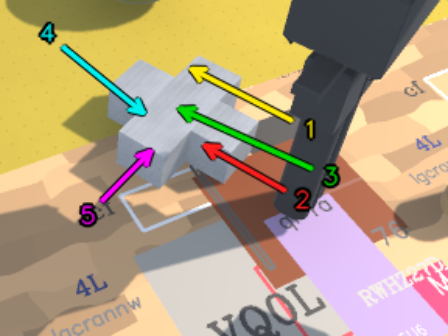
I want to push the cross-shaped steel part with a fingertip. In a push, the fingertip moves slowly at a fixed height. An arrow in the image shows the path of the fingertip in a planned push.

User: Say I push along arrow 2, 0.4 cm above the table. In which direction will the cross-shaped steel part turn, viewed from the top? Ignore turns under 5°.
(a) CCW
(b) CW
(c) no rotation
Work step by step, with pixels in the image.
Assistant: The push goes from (284, 189) to (205, 146).
In the image, it goes mostly left.
The center of mass is at (180, 118). Projected to the push's height, it's at (178, 129).
The push's line passes through the center of mass.
Pushing left, through the center of mass, slides it with almost no turn.
Answer: c
